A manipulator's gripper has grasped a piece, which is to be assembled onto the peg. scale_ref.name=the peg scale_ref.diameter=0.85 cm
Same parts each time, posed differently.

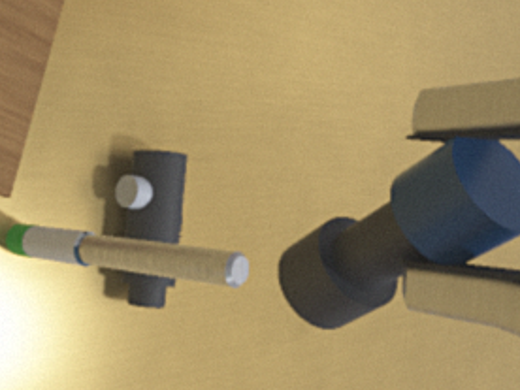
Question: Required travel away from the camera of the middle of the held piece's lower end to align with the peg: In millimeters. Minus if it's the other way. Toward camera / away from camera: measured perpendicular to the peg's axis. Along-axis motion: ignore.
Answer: 6.0
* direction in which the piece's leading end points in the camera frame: [-0.41, 0.45, 0.79]

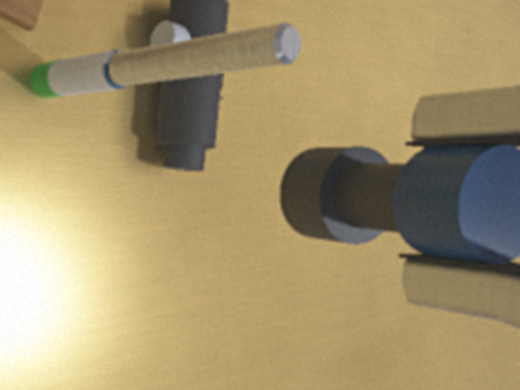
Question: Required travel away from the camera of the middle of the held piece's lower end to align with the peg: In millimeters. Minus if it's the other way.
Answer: -3.6
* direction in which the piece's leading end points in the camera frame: [-0.37, -0.08, 0.92]

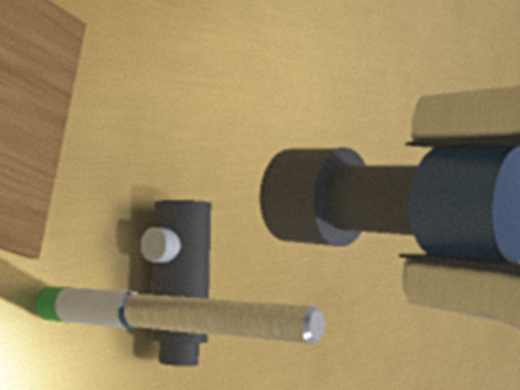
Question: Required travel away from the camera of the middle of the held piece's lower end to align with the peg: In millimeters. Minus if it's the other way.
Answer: 14.8
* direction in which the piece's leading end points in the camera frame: [-0.62, -0.06, 0.79]

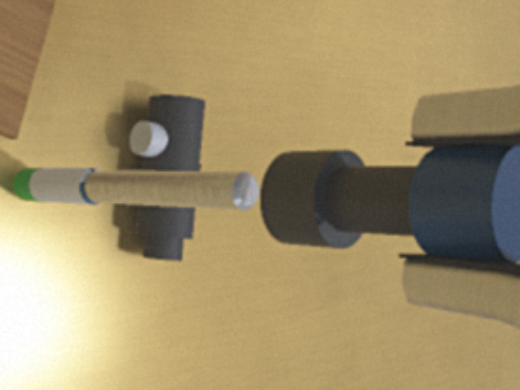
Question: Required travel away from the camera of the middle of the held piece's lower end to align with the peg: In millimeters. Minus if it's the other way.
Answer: 1.8
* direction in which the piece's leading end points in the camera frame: [-0.61, -0.05, 0.79]

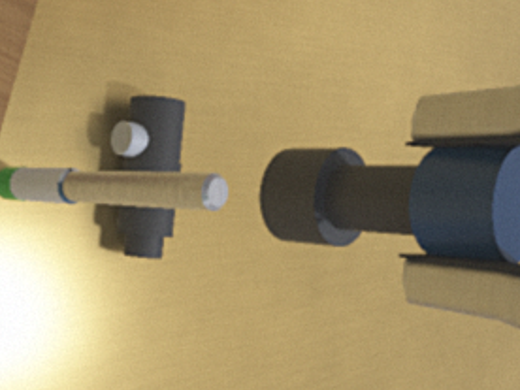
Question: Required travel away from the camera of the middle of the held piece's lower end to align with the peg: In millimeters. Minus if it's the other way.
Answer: 0.0
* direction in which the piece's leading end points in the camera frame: [-0.62, -0.06, 0.79]

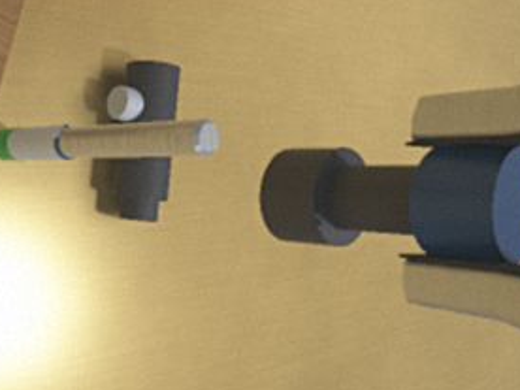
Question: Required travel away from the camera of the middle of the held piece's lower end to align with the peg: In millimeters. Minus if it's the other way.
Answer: 2.1
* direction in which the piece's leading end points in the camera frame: [-0.62, -0.06, 0.79]

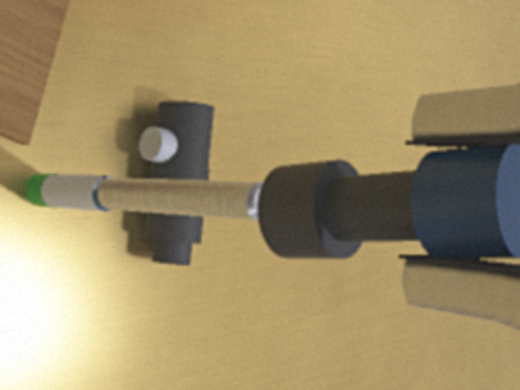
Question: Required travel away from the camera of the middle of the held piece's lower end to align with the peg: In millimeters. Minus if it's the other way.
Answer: 7.2
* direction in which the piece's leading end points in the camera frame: [-0.64, 0.03, 0.77]
